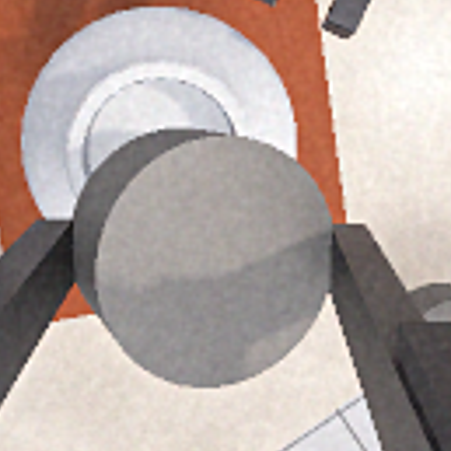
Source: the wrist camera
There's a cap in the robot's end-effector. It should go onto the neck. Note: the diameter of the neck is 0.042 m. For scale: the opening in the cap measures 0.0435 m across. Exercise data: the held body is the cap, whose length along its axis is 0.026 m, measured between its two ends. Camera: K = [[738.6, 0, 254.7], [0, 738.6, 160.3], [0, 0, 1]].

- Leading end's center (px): (178, 236)
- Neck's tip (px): (162, 156)
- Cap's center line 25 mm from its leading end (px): (222, 262)
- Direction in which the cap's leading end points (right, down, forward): [-0.41, -0.10, 0.91]
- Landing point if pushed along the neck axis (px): (178, 230)
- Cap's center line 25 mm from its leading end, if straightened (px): (182, 262)
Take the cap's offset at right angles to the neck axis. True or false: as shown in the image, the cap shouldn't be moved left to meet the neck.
False
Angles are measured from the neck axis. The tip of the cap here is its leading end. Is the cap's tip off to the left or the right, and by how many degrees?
The left, 17°
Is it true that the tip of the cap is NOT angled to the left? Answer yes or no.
no
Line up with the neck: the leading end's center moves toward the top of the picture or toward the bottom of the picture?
Up
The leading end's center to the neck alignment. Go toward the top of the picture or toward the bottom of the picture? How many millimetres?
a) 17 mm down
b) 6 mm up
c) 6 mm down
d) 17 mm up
d
